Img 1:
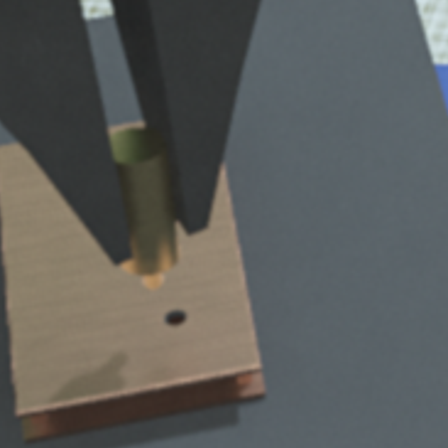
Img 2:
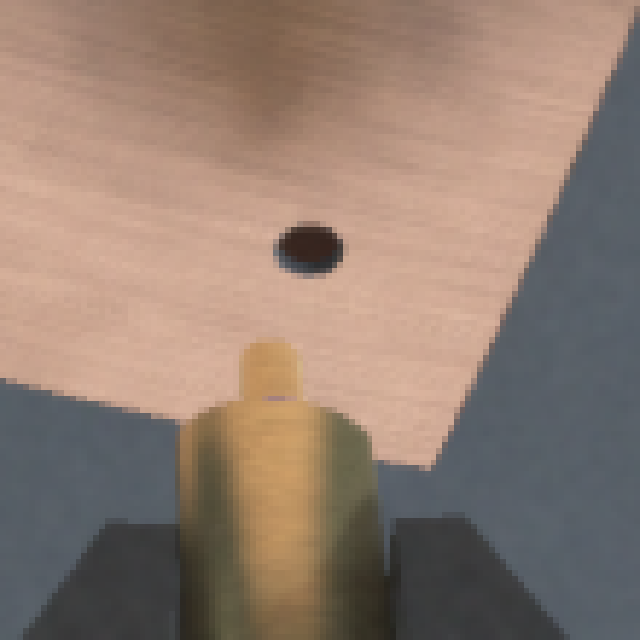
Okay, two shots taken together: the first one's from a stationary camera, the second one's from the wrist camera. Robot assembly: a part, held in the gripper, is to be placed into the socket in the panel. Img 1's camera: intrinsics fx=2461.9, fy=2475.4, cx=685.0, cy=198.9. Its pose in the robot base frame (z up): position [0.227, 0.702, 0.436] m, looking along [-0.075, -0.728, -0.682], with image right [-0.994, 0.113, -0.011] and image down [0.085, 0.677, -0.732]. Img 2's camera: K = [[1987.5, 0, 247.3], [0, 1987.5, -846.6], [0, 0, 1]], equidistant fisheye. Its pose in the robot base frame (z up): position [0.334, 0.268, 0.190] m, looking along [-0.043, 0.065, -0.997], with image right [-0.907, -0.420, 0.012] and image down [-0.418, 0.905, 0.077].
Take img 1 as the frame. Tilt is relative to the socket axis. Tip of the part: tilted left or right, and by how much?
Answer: Left by 3°
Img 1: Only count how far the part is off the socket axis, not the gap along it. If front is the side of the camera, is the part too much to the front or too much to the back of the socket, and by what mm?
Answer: Too much to the front, 0.8 mm.
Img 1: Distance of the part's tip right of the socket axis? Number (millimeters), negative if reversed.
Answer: -2.8
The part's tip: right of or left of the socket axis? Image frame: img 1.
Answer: left
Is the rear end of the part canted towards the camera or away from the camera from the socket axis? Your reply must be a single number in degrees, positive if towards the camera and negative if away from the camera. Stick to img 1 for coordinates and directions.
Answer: 7
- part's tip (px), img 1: [153, 282]
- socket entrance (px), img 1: [175, 317]
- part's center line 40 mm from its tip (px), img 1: [135, 148]
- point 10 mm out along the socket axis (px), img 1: [168, 282]
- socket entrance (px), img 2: [309, 250]
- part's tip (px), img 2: [269, 358]
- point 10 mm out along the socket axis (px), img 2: [315, 339]
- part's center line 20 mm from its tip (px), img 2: [285, 607]
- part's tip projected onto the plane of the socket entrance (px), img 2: [265, 252]
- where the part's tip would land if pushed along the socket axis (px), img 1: [162, 323]
